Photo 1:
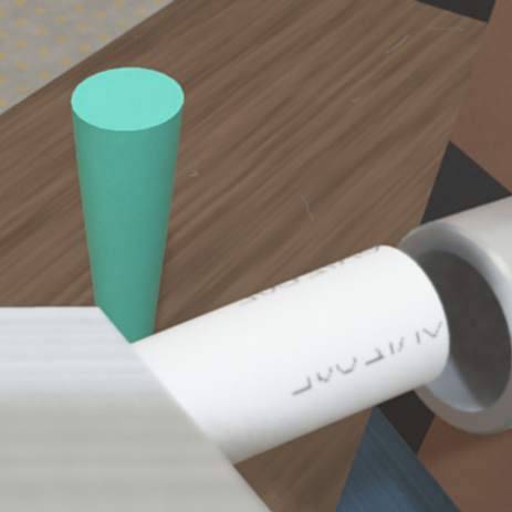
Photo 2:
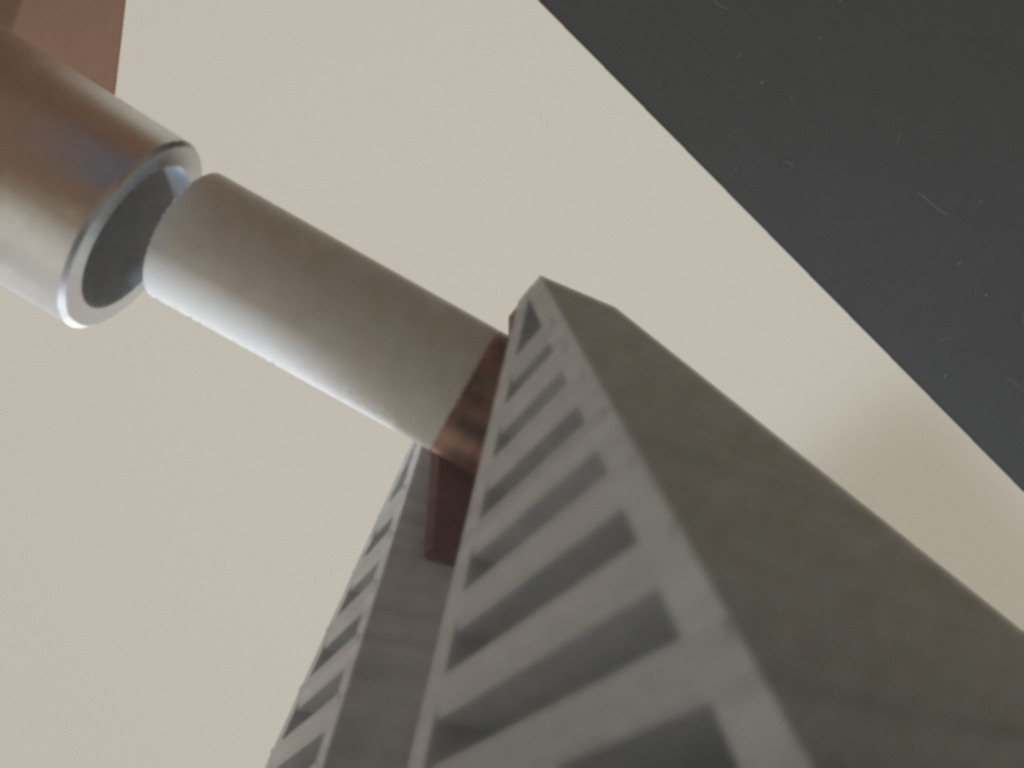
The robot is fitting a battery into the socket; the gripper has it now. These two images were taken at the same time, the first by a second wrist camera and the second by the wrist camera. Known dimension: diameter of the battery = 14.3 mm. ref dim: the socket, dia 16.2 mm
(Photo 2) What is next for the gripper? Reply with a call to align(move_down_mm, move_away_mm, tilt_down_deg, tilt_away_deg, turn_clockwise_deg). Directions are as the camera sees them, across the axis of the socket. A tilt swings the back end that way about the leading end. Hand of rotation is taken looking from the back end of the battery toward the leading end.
align(2.8, -2.6, 2, 4, 0)
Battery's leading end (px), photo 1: [403, 313]
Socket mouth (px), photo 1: [449, 332]
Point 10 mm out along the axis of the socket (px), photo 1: [358, 363]
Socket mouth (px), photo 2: [138, 238]
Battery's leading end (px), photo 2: [185, 234]
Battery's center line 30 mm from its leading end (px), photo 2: [441, 377]
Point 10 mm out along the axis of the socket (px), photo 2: [228, 292]
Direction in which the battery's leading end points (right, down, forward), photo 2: [-0.87, -0.49, -0.03]
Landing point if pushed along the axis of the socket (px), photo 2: [162, 220]
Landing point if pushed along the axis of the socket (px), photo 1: [425, 306]
